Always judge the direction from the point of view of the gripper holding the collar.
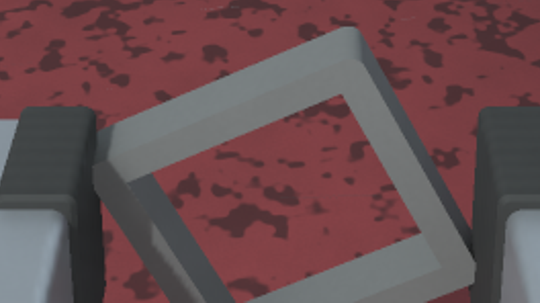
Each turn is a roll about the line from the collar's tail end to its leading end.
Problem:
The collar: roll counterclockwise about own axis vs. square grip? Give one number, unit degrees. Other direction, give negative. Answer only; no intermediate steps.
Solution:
26
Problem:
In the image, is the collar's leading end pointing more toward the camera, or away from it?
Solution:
away
